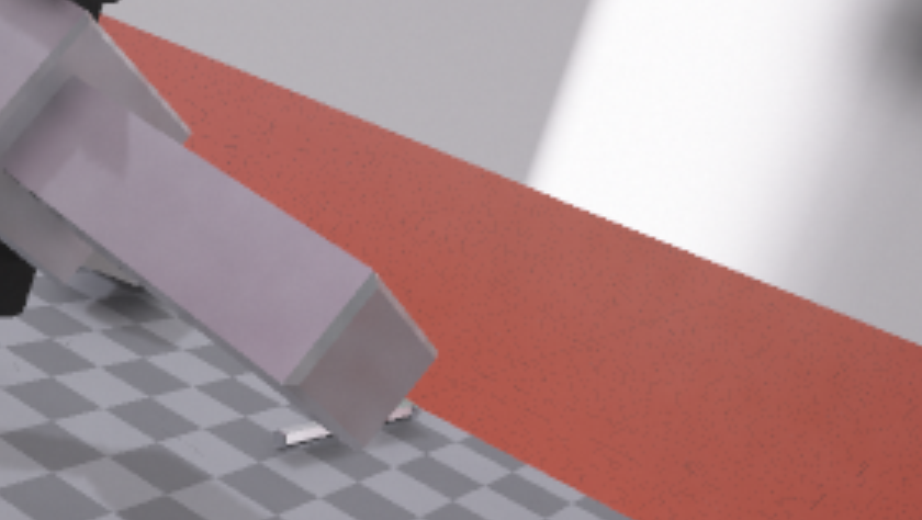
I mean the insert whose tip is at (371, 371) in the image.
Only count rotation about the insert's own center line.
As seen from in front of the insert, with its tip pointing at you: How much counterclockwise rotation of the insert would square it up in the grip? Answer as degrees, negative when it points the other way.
31

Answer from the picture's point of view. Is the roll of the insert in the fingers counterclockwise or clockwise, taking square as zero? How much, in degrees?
clockwise, 31 deg
